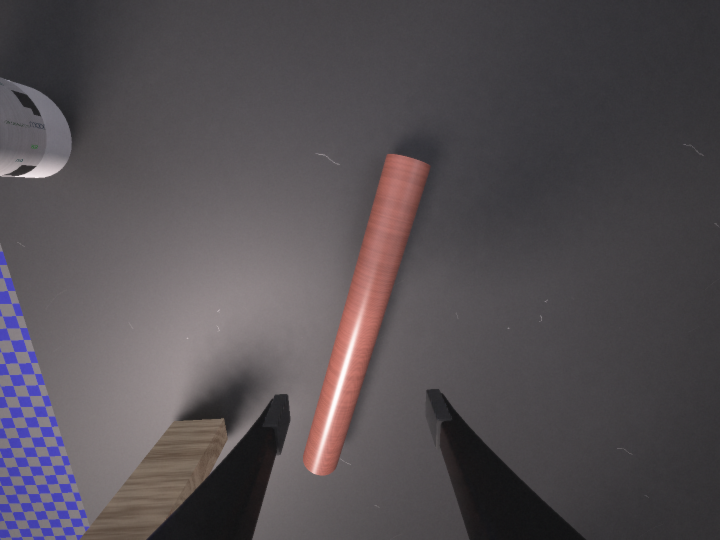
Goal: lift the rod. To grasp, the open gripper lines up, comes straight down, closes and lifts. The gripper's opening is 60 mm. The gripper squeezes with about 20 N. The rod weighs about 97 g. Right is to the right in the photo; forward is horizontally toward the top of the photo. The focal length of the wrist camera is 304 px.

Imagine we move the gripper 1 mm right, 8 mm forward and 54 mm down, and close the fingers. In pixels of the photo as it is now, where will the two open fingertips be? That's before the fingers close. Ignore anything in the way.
(309, 335) and (408, 332)

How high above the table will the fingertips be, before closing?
23 mm

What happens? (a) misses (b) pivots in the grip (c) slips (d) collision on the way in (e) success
c
